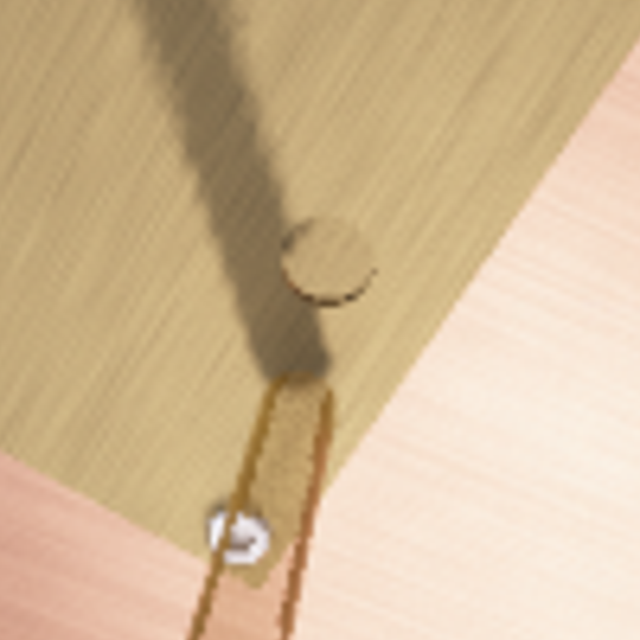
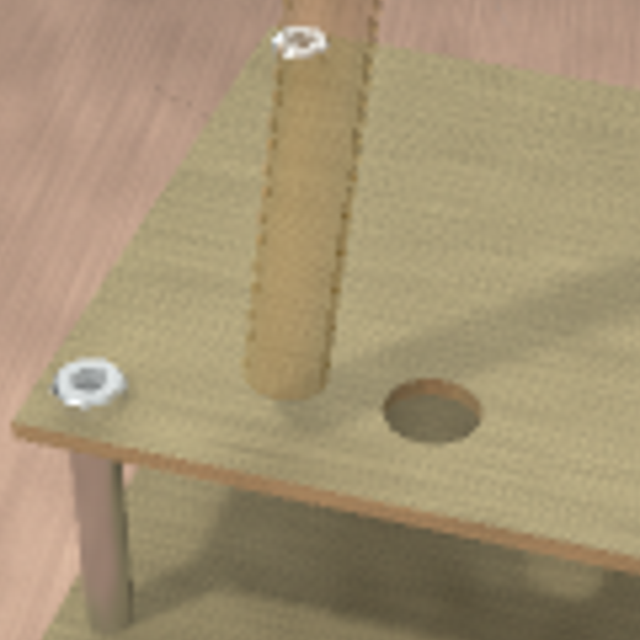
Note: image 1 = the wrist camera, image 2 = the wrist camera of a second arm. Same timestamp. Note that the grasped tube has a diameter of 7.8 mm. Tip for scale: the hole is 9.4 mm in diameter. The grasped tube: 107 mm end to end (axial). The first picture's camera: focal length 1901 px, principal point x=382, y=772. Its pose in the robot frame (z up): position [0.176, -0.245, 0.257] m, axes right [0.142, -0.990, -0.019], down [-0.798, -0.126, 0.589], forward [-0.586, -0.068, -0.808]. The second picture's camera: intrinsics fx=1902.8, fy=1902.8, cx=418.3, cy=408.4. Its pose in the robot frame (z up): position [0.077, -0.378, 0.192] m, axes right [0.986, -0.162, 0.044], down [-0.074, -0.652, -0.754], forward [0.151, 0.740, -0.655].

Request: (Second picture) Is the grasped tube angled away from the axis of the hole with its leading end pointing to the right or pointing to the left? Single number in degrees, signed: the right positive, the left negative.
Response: -6
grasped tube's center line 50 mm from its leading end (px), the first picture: x=245, y=616
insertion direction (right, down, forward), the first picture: [0.02, -0.59, 0.81]
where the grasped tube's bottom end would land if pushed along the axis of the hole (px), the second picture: x=285, y=415
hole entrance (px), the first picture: x=327, y=261
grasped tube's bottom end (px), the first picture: x=299, y=408
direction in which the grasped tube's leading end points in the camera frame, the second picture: [-0.14, 0.79, 0.60]
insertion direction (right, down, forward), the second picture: [-0.04, 0.75, 0.65]
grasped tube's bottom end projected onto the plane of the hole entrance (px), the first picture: x=301, y=387

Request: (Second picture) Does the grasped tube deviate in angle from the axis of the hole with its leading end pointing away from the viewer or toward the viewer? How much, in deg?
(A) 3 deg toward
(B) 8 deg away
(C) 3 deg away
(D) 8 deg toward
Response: A

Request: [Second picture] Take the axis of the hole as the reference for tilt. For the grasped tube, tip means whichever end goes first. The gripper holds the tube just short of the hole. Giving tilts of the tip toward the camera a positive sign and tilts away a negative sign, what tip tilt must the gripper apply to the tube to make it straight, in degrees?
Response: -3°
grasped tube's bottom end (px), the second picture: x=284, y=375
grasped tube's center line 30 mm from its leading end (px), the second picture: x=322, y=82
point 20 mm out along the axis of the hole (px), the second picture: x=443, y=237
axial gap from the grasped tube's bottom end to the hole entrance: 0.5 cm

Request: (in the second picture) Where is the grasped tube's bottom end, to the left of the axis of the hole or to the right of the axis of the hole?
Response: left

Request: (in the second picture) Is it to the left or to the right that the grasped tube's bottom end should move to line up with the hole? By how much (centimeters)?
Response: right, 1.4 cm

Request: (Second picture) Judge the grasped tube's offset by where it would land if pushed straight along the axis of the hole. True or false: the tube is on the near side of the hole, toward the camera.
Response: True

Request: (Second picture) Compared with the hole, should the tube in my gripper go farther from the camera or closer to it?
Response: It should go farther from the camera.
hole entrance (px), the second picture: x=432, y=411
